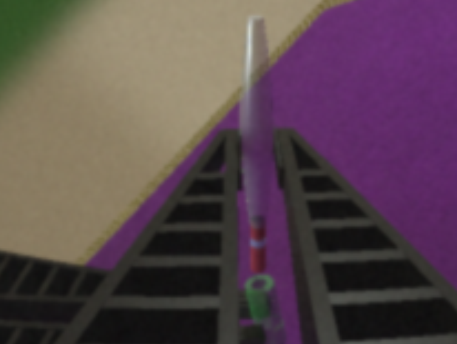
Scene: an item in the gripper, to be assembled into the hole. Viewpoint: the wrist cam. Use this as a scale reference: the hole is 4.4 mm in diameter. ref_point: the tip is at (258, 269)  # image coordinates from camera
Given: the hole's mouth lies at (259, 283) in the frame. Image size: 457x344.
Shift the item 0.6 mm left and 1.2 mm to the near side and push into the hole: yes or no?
No. Tilt the item's tail end 11° left and 2° to the near side, pivoting on its tip. Then make that move, and slide it straight in.

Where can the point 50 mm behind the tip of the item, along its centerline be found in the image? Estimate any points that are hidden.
(256, 87)

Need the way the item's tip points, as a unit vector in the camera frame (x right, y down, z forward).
[0.04, 0.93, 0.36]

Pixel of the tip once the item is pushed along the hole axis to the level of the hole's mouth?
(260, 280)
